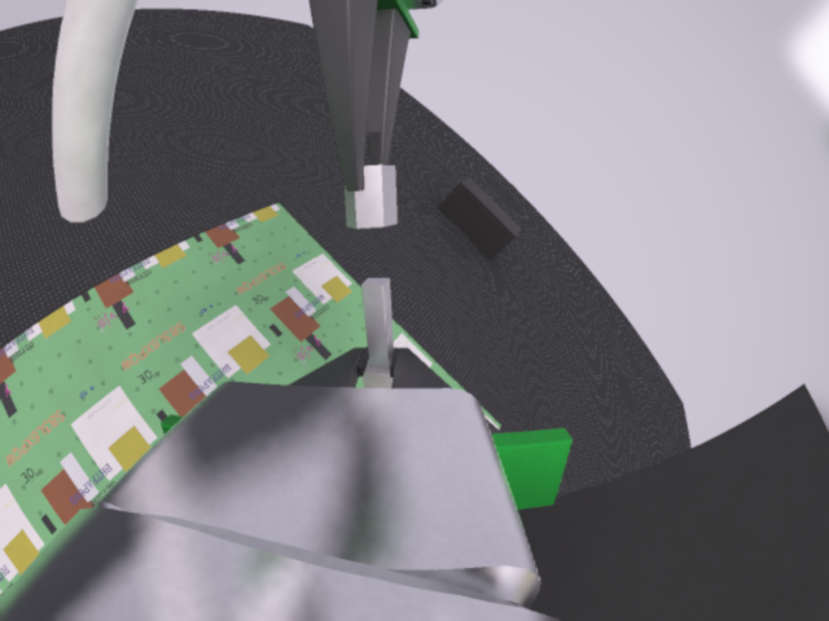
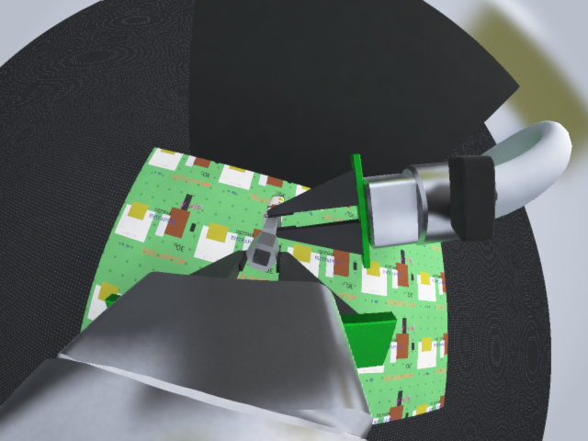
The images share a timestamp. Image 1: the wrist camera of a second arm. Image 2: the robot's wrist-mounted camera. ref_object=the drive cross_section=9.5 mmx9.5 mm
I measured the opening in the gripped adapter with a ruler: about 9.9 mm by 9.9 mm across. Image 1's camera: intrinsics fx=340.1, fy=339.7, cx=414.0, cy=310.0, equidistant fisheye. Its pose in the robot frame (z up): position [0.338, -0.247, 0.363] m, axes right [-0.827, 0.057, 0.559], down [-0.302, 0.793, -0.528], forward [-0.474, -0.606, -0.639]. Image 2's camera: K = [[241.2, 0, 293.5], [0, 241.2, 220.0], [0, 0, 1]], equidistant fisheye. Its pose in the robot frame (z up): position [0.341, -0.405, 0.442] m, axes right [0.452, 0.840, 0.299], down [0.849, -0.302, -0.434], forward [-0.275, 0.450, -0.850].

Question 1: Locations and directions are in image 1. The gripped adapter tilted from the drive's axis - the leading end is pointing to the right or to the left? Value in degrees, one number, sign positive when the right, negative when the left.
0

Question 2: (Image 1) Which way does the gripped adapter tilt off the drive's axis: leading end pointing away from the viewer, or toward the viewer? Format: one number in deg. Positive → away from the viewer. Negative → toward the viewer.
-2

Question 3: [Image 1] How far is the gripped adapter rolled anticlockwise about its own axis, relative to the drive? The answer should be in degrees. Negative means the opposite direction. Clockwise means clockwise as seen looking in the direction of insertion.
-16

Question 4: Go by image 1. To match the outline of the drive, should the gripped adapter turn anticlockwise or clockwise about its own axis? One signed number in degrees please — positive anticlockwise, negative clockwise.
16
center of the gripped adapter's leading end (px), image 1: (371, 225)
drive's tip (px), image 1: (375, 281)
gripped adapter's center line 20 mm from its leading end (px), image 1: (369, 174)
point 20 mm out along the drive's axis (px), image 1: (372, 233)
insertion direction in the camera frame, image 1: [0.03, 0.92, 0.39]
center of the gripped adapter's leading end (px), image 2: (266, 244)
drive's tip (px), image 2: (268, 234)
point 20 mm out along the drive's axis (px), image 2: (266, 242)
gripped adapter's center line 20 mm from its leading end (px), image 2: (261, 255)
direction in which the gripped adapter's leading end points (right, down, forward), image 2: [0.02, -0.26, 0.97]
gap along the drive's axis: 23.1 mm
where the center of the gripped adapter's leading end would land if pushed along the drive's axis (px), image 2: (268, 234)
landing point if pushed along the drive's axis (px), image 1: (375, 281)
